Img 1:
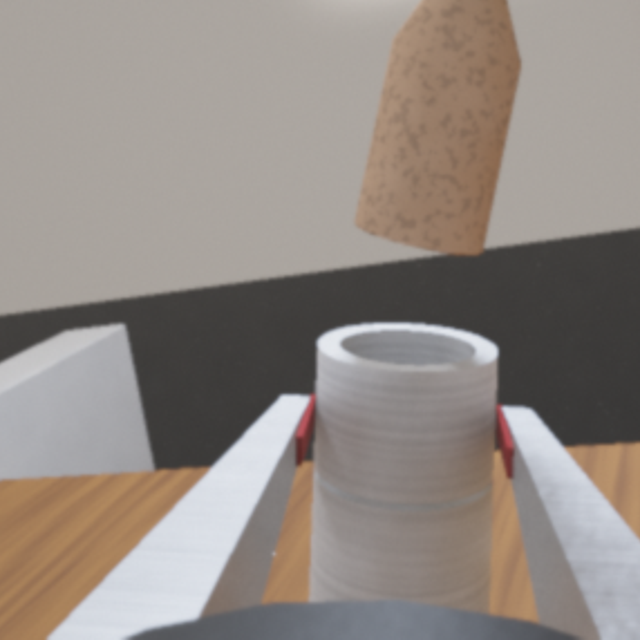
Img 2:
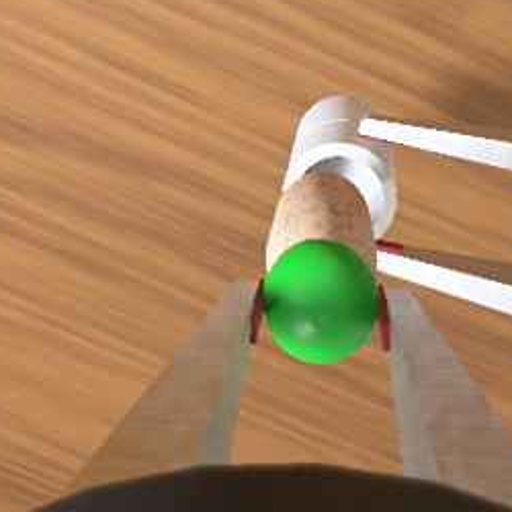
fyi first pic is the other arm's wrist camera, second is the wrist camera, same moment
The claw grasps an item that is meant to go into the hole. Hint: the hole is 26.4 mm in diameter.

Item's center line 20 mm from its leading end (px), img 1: [438, 139]
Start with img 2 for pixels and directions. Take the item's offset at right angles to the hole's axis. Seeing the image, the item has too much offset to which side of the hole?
The left
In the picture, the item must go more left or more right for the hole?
More right
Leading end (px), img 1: [417, 238]
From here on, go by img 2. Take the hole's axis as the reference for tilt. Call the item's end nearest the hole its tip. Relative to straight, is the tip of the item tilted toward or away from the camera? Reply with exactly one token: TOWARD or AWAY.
AWAY
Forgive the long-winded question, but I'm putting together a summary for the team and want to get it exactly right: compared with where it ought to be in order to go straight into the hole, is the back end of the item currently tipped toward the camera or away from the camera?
Toward
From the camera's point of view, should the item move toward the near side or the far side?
Toward the far side.
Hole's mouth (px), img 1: [407, 345]
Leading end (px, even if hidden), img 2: [322, 218]
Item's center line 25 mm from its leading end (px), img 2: [322, 243]
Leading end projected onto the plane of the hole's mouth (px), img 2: [326, 190]
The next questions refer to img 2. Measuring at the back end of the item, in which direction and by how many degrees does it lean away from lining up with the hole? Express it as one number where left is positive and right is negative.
-2°
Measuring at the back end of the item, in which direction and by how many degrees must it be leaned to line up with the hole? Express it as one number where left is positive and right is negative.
+2°
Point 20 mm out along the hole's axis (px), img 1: [410, 240]
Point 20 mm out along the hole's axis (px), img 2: [337, 226]
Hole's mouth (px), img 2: [339, 197]
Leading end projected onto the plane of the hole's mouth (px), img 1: [414, 340]
